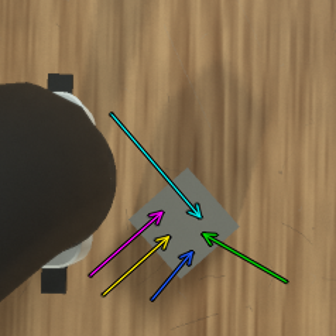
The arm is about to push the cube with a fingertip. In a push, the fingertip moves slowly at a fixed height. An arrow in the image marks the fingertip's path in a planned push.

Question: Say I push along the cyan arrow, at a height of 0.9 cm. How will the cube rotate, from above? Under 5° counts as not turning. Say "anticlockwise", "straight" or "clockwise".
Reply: clockwise
